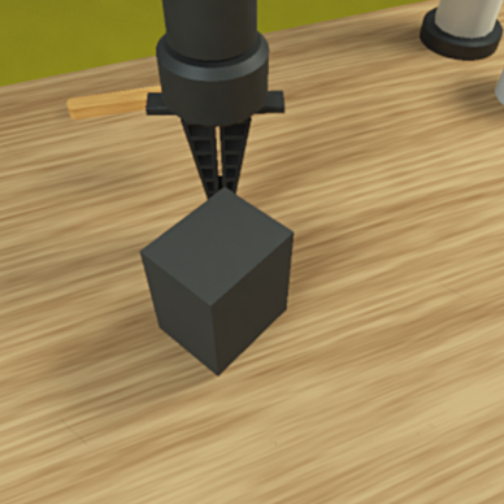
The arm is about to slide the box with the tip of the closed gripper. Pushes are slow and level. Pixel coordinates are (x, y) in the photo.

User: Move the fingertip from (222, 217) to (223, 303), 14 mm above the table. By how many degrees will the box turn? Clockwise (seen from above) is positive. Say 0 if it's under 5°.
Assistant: 9
